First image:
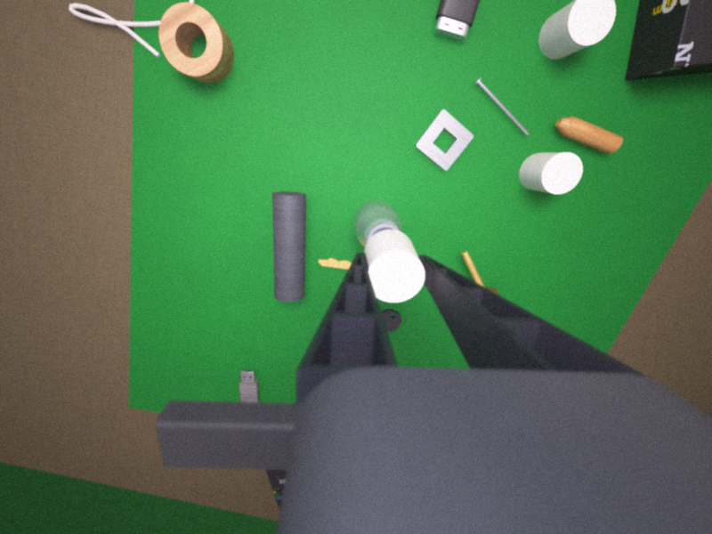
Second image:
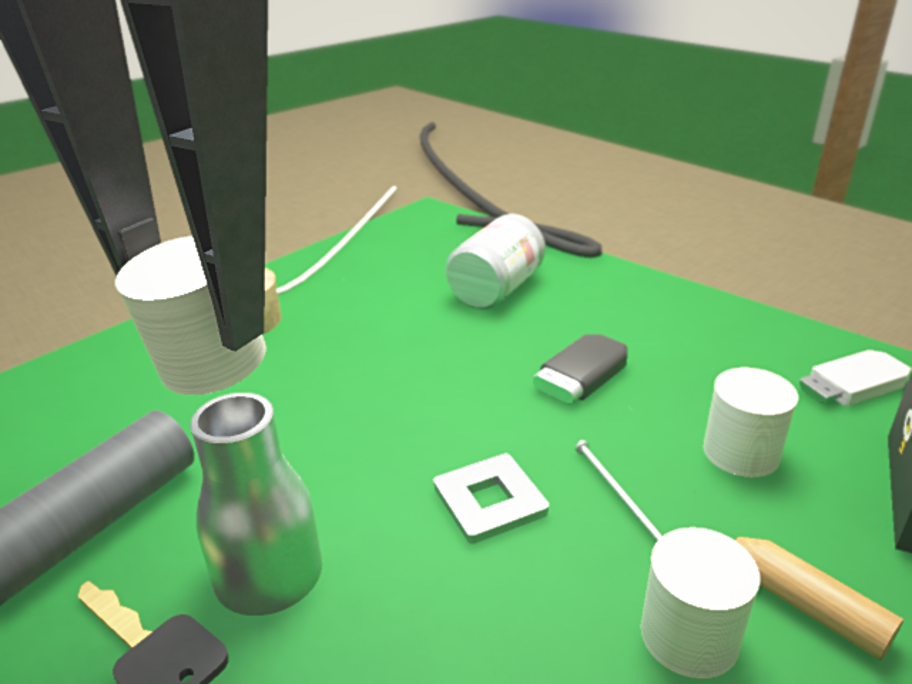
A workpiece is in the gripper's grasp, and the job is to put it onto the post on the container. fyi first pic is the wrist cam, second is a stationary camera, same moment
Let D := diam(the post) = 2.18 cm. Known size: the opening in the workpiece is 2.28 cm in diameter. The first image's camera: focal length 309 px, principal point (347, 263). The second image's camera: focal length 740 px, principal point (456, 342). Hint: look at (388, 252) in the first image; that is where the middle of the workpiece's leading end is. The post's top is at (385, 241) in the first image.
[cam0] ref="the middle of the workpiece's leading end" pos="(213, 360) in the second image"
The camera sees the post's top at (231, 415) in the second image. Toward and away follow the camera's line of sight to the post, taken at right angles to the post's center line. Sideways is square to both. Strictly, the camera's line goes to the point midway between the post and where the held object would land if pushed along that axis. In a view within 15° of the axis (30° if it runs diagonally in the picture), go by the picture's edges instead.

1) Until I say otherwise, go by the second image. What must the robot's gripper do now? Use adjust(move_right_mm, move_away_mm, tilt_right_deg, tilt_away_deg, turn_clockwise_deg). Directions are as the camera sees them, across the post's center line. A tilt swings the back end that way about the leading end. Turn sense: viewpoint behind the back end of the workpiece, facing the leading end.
adjust(1.2, 0.4, 7, 4, 0)

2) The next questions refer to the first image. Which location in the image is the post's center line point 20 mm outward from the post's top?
(390, 251)

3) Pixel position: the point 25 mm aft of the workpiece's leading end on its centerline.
(394, 274)

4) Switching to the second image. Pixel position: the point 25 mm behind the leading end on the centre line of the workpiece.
(180, 278)

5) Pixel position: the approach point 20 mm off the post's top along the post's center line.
(217, 353)

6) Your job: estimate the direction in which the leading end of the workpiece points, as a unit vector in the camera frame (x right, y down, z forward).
[0.11, 0.78, 0.61]

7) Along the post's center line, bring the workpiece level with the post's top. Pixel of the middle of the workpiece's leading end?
(227, 417)

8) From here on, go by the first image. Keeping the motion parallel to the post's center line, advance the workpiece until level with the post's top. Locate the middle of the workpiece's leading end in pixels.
(384, 243)

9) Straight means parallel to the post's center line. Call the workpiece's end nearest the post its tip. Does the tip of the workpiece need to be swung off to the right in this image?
No.

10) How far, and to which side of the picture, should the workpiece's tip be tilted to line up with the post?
5° to the left
